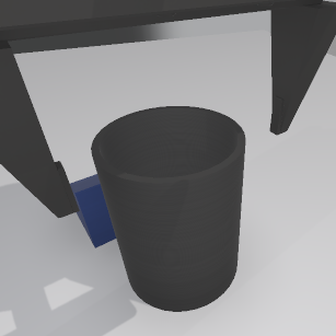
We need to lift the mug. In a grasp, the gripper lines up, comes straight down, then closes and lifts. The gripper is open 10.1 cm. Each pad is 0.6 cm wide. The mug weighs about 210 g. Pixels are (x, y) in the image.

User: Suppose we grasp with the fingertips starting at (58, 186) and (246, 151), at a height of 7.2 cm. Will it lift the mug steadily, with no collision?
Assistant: Yes.
